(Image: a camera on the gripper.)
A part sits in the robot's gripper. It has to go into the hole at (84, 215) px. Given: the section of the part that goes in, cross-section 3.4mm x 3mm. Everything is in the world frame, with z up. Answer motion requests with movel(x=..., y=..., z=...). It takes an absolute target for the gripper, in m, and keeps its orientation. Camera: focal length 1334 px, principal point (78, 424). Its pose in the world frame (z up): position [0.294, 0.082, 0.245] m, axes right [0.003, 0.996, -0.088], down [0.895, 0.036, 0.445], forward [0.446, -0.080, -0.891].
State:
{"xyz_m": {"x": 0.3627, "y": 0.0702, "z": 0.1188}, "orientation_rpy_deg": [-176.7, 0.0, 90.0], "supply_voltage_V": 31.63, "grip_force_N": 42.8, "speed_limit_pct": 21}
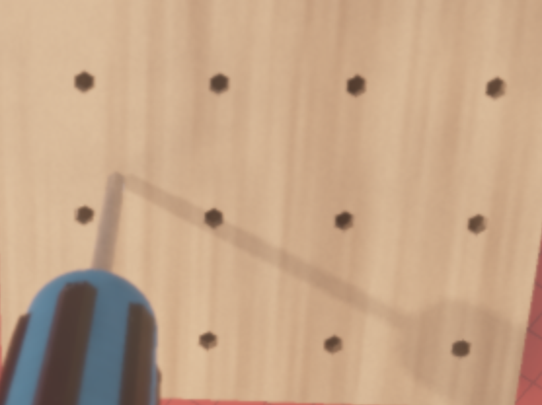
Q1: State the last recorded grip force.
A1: 42.8 N

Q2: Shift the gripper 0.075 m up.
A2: movel(x=0.3627, y=0.0702, z=0.1938)
